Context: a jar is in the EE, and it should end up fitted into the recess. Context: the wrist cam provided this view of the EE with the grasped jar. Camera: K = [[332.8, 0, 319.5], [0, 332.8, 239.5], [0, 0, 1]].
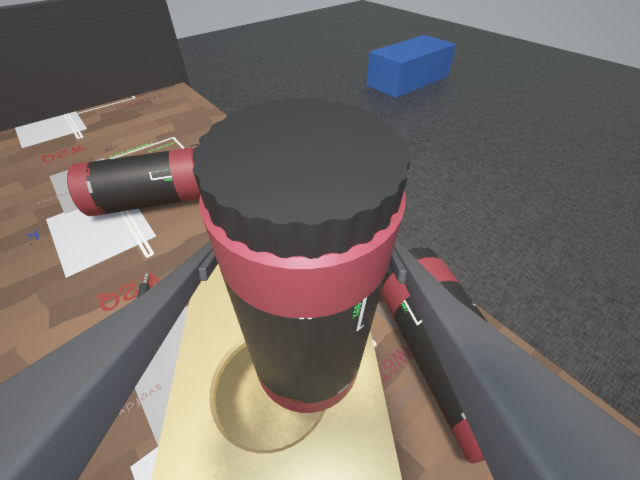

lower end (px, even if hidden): [307, 358]
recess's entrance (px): [270, 383]
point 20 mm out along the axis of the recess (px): [266, 369]
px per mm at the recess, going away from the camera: 1.7
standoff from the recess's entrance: 3 mm
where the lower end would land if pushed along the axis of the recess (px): [308, 360]
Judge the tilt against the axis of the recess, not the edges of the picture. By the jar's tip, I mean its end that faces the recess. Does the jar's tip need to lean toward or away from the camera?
It needs to lean toward the camera.
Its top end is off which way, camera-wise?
Toward the camera.
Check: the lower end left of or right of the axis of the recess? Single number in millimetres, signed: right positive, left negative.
24
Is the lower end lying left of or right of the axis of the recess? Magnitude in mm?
right, 24 mm
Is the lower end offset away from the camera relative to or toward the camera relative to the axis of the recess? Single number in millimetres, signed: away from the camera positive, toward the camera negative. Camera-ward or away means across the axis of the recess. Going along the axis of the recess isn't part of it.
8
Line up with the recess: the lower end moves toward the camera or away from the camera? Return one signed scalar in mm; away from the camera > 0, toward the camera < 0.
-8
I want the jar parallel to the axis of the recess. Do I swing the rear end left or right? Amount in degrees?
left, 1°
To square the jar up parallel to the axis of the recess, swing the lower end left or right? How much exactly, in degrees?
right, 1°
